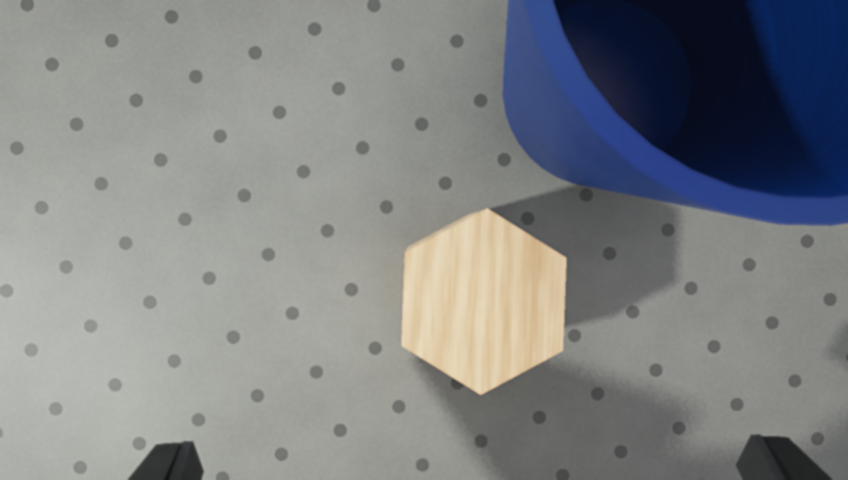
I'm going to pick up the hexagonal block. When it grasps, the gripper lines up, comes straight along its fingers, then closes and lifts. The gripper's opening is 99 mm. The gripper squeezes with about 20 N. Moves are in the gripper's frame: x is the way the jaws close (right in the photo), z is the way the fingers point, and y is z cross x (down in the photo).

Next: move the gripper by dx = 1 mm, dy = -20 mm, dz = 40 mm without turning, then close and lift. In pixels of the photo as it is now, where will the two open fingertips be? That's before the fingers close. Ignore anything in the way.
(238, 235) and (695, 232)

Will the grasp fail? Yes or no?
No
